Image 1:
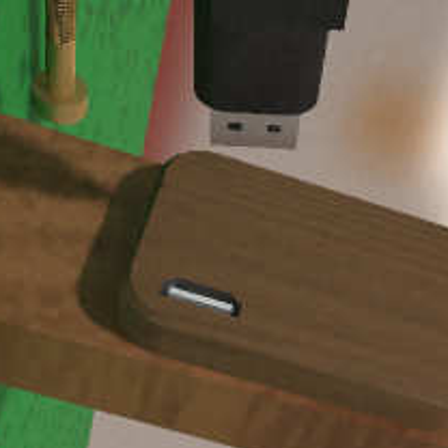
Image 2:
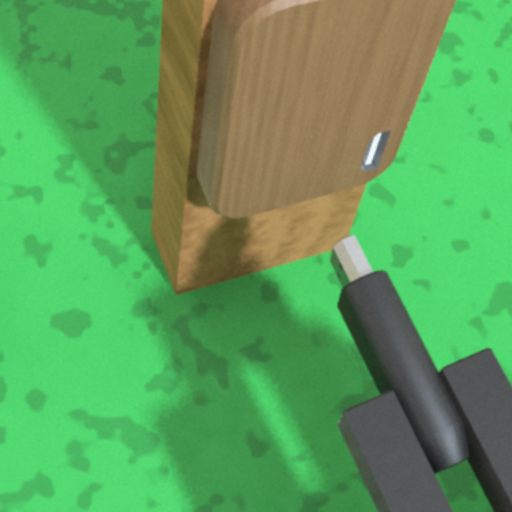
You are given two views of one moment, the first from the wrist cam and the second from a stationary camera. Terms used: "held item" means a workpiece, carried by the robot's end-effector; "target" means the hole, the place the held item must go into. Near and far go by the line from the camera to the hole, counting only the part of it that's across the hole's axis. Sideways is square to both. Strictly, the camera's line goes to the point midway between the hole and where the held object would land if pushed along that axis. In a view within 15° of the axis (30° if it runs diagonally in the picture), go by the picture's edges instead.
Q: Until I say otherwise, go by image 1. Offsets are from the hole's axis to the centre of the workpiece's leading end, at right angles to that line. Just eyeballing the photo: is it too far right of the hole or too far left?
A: It's too far right.
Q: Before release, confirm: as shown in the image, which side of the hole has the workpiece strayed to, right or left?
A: Right
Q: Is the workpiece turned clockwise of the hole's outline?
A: No.
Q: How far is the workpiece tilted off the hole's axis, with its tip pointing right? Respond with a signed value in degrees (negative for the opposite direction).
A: 9.0
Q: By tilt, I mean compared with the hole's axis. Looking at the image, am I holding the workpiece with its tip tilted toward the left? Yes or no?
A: No
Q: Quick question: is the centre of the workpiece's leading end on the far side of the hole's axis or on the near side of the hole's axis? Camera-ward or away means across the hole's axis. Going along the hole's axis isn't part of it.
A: Far side
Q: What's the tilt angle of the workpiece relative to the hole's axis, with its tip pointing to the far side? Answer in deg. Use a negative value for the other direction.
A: 3.9
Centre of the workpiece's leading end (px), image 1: (252, 138)
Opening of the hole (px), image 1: (201, 295)
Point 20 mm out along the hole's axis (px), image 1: (224, 214)
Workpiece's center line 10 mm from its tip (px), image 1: (256, 87)
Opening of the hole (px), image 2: (374, 152)
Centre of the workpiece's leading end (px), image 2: (340, 248)
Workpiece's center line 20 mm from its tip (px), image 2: (385, 337)
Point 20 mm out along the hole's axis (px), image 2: (415, 226)
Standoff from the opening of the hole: 20.7 mm
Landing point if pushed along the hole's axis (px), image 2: (301, 169)
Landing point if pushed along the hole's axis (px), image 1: (227, 226)
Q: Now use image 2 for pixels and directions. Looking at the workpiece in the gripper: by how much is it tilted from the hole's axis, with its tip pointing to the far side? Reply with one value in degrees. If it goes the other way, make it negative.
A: -9.8
